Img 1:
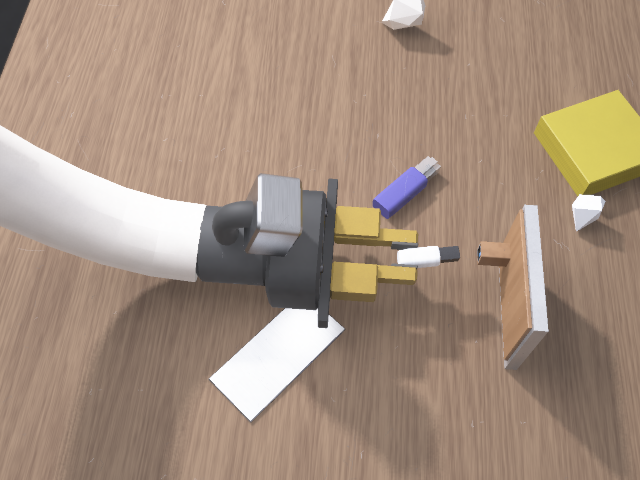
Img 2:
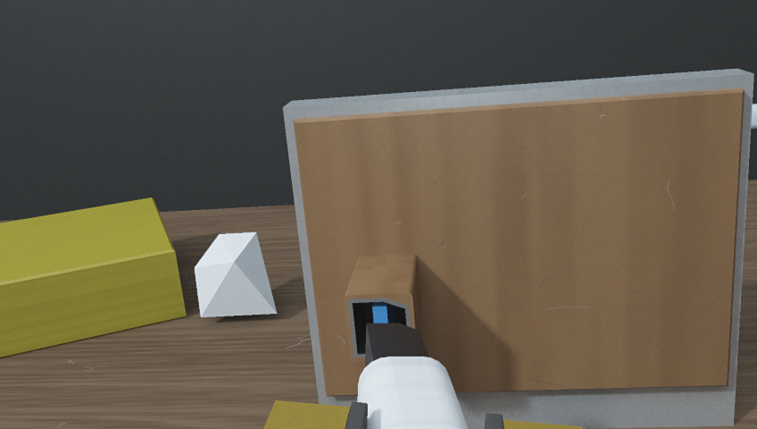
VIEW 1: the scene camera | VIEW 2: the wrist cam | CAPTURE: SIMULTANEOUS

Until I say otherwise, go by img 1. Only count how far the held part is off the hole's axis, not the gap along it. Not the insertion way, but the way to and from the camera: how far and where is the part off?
4.0 mm too close to the camera

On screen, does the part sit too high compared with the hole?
No

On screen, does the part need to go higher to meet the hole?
Yes

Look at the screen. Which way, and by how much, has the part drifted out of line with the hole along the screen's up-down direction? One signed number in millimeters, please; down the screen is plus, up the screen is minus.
+1.3 mm

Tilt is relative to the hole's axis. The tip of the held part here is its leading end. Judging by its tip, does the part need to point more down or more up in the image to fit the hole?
down

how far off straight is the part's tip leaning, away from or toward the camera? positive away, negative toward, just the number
+5°
